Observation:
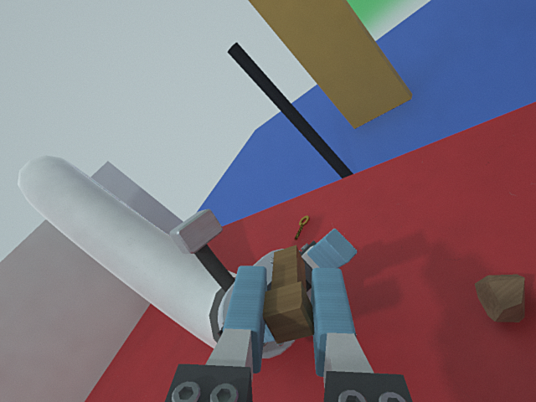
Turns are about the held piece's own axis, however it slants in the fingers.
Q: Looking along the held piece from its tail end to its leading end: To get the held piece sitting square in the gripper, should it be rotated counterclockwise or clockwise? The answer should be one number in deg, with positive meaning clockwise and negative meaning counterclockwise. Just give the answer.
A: 22
